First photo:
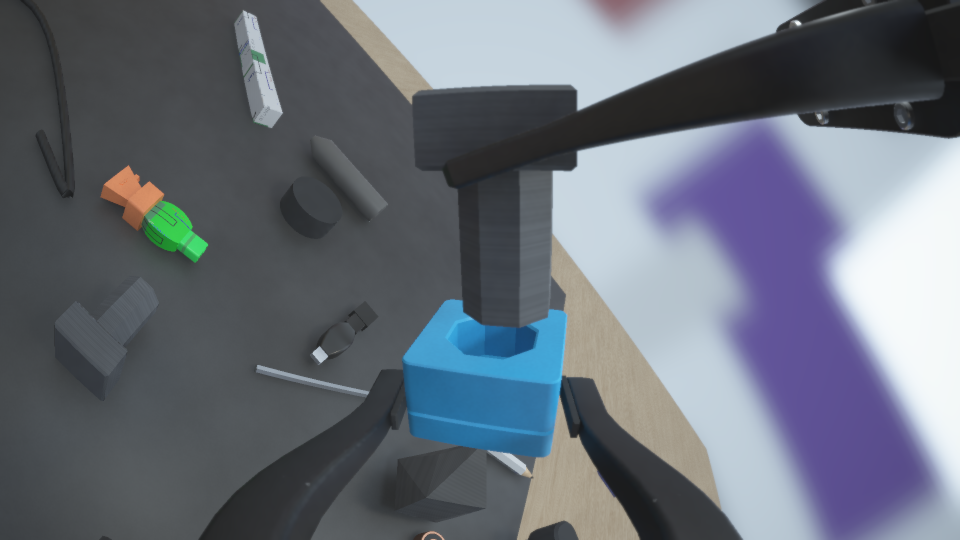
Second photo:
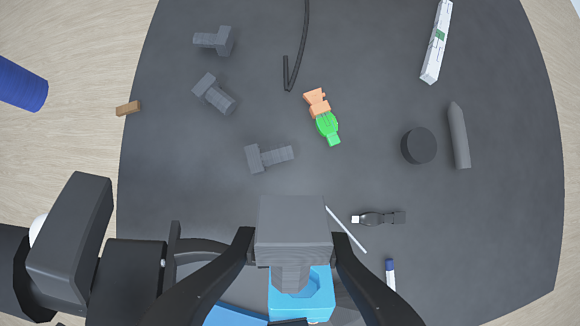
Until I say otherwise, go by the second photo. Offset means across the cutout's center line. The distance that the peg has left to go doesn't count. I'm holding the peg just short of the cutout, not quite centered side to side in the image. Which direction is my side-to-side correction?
Rightward.

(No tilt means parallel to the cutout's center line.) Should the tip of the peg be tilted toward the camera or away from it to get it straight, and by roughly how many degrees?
Away from the camera, 2°

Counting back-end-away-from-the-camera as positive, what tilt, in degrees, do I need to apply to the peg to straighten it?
-2 degrees

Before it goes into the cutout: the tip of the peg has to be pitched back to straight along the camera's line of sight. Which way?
Away from the lens

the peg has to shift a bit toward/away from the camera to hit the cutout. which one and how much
away, 5 mm

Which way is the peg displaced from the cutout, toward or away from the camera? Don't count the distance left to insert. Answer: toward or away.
toward
